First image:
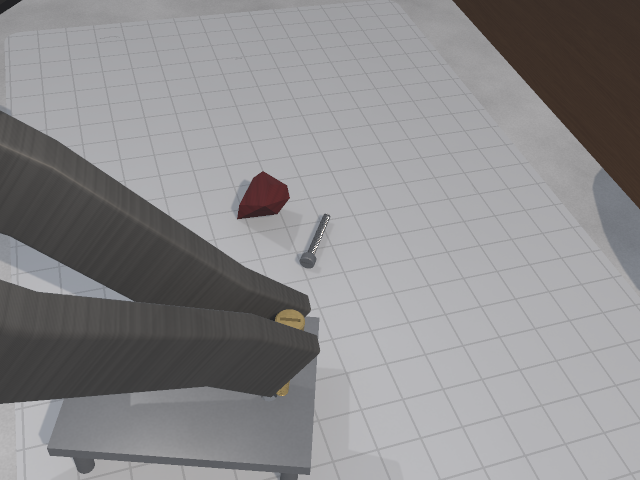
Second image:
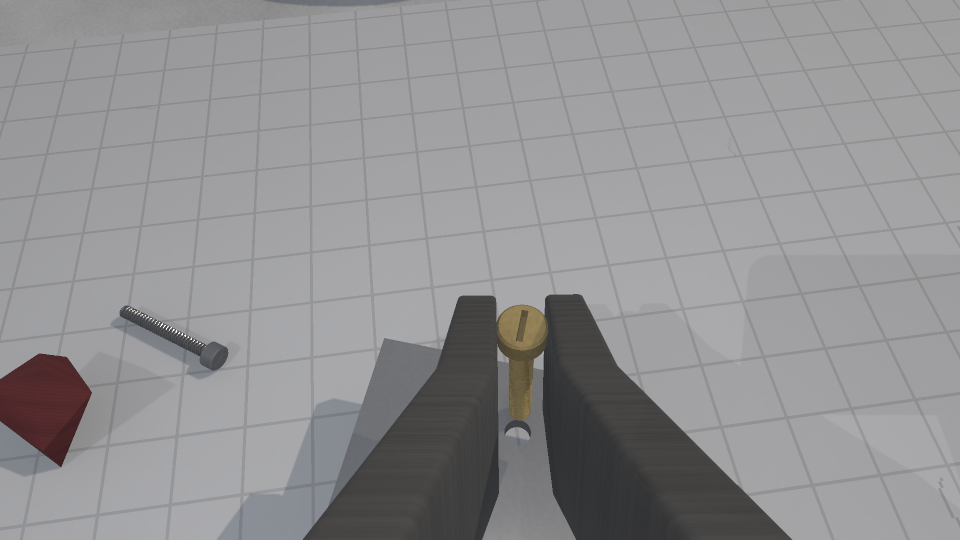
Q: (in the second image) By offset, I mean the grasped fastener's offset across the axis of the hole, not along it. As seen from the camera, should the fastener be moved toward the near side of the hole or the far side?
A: near

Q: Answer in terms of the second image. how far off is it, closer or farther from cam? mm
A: farther, 4 mm

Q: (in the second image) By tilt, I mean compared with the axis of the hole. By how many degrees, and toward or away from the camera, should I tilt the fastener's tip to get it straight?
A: 2 degrees, away from the camera.

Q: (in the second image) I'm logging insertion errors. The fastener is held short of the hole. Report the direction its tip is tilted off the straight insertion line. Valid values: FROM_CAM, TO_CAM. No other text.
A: TO_CAM
